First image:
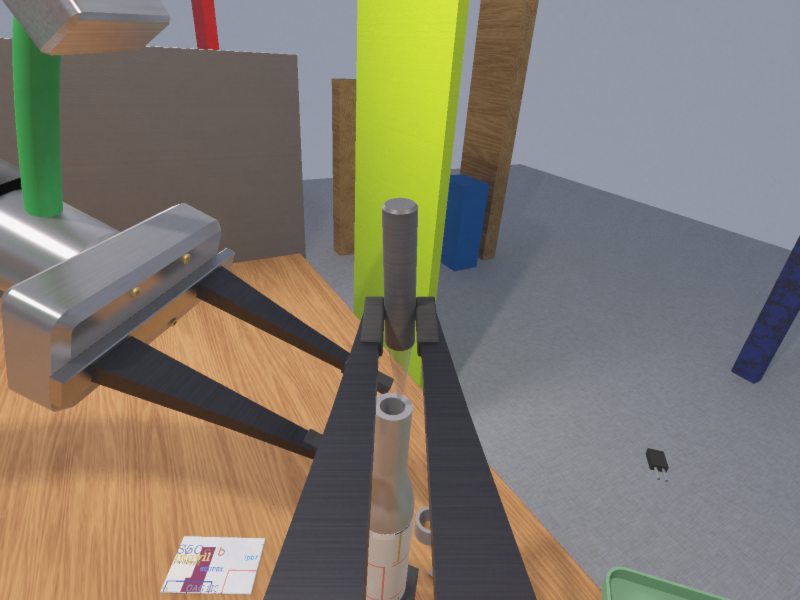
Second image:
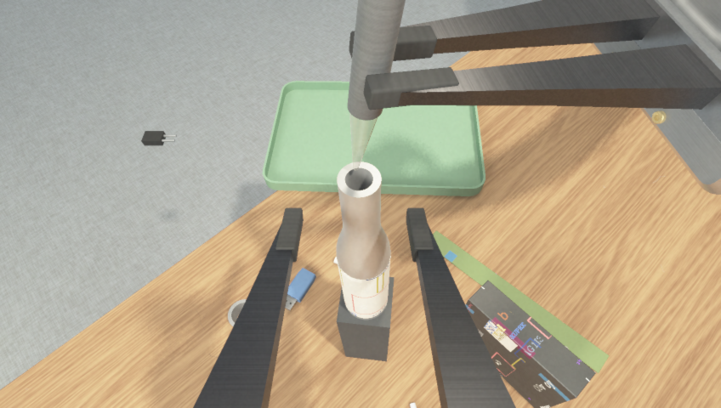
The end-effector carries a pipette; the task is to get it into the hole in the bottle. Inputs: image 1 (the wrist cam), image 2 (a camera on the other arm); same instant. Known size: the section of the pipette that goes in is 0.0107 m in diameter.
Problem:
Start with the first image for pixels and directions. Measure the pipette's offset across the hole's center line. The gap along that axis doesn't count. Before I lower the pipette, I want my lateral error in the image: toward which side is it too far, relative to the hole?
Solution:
The right.
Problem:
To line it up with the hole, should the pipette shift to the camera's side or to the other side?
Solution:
the camera's side
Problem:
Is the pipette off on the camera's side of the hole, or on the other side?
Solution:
the other side
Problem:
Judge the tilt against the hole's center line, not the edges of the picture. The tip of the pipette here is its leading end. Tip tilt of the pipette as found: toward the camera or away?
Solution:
As found, the tip is tilted 7° away from the camera.
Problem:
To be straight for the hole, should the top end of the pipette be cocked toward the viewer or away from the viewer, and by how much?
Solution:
Away from the viewer, 7°
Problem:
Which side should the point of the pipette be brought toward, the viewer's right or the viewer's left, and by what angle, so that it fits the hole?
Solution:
The viewer's left, 3°
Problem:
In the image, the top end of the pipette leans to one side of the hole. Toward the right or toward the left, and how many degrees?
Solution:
Toward the left, 3°
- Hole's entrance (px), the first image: (392,406)
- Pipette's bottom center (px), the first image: (399,400)
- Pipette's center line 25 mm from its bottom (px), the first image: (399,360)
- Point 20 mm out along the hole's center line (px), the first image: (394,371)
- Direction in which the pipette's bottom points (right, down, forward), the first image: [0.00, 0.81, 0.58]
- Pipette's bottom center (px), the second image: (355,168)
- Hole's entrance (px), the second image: (359,179)
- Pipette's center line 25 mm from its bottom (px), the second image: (361,128)
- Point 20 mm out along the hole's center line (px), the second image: (357,147)
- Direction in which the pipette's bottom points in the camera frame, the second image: [-0.09, 0.50, 0.86]
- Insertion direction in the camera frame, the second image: [0.04, 0.53, 0.85]
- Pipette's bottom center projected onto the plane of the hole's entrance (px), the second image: (355,173)
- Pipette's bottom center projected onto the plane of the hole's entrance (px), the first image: (399,405)
